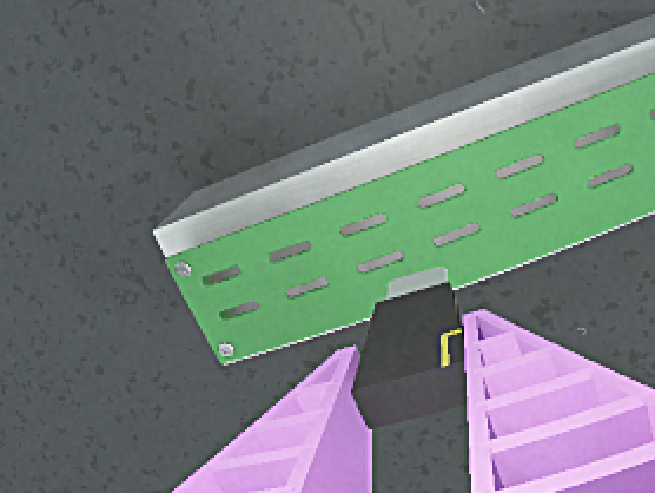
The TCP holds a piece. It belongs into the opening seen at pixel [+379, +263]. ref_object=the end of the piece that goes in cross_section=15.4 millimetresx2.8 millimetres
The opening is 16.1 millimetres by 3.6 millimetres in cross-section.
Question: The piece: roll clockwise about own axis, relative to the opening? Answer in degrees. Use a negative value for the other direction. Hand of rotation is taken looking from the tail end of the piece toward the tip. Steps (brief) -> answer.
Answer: Across its tip, its midline runs from (390, 285) to (444, 269)
Matched to the opening, that would run from (390, 287) to (444, 268)
So it's rolled about 3° clockwise
=> +3

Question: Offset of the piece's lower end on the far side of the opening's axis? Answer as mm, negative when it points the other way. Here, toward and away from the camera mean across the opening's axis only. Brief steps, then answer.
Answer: Tip at (417, 277), opening at (379, 263)
Gap along the axis ≈ 49.8 mm
Pushed straight in, it lands at (417, 213)
Its miss has a component of 52.9 px to the near side
Scale that way ≈ 2.83 px/mm
Offset = 52.9 / 2.83 = 18.7 mm
=> -18.7

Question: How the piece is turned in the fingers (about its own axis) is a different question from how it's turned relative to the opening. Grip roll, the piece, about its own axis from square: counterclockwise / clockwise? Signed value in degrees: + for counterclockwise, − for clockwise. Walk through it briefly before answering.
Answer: Across its tip, its midline runs from (390, 285) to (444, 269)
Square in the fingers, that would run from (390, 285) to (444, 269)
So it's rolled about 0°
=> 0

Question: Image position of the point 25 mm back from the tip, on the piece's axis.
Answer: (417, 326)

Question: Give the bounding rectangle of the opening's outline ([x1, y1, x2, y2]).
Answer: [355, 250, 404, 275]

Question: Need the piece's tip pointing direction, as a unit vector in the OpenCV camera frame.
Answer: [0.00, -0.22, 0.97]

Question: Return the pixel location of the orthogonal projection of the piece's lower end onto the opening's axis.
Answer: (369, 338)

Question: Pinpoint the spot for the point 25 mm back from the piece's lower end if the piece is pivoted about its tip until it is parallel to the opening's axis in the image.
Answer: (417, 326)

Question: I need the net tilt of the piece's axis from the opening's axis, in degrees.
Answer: 0

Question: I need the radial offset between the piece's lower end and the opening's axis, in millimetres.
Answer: 21.7
